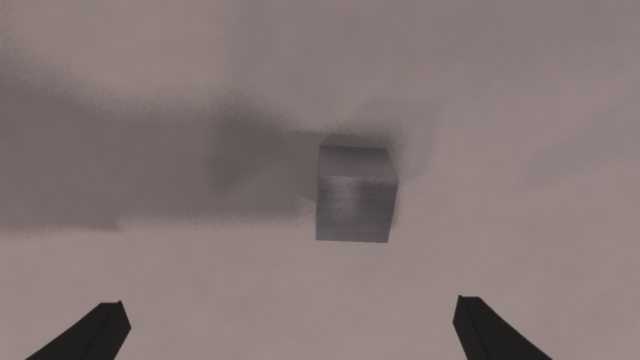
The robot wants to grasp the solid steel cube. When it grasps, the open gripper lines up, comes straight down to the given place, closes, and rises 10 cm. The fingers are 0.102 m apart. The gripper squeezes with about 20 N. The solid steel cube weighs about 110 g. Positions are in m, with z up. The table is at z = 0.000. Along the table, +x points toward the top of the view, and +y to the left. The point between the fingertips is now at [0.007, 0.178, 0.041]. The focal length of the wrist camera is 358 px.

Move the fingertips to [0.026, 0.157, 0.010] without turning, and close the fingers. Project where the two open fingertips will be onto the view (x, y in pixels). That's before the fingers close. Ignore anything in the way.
[211, 208] and [494, 203]

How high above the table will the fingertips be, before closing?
0.010 m

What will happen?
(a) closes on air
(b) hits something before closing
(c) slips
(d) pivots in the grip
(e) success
e

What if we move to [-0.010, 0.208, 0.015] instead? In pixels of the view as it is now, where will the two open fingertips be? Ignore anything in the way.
[93, 293] and [351, 289]

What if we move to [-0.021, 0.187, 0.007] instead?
[159, 297] and [396, 294]

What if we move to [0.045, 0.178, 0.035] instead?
[100, 198] and [473, 192]

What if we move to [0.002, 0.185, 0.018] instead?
[140, 275] and [414, 270]
